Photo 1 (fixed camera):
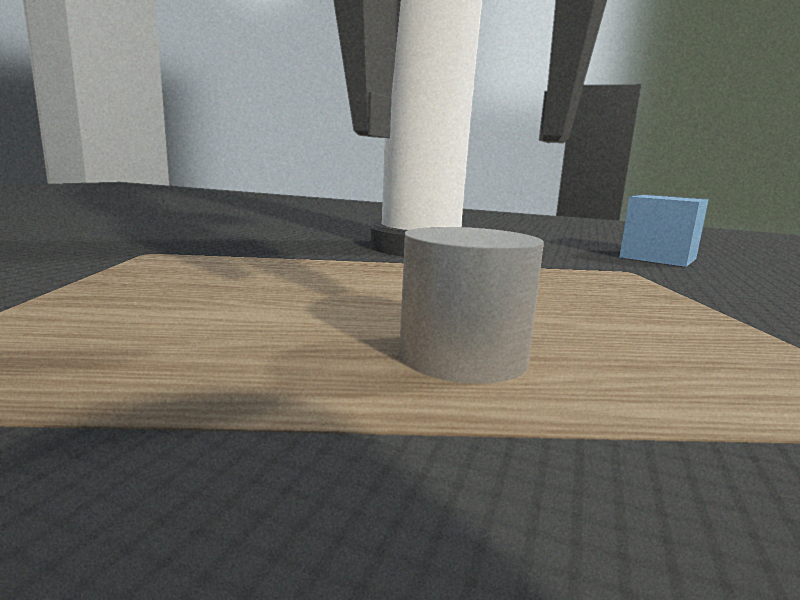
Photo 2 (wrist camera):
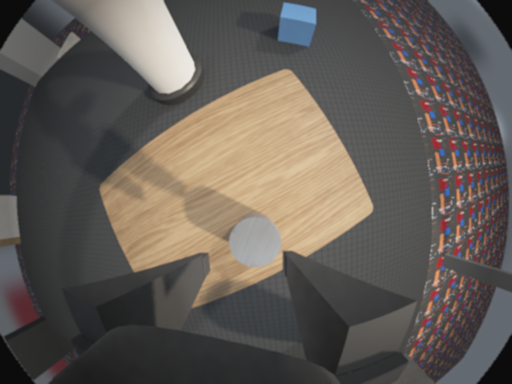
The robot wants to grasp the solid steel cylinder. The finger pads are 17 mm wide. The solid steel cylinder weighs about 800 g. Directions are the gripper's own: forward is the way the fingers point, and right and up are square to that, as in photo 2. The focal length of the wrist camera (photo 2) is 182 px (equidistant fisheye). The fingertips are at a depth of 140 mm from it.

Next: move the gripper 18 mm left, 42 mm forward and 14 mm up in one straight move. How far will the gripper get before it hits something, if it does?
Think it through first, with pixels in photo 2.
Path of the gripper's tip: (245, 261) to (230, 235)
Height above the table: 83 mm to 42 mm
After 40 mm, a finger hits the solid steel cylinder at (262, 229).
Answer: About 40 mm

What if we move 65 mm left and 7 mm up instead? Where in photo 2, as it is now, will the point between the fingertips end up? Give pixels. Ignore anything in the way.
(171, 251)

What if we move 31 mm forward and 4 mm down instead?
(248, 254)

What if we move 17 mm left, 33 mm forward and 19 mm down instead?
(231, 267)

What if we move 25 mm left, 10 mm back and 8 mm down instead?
(213, 274)
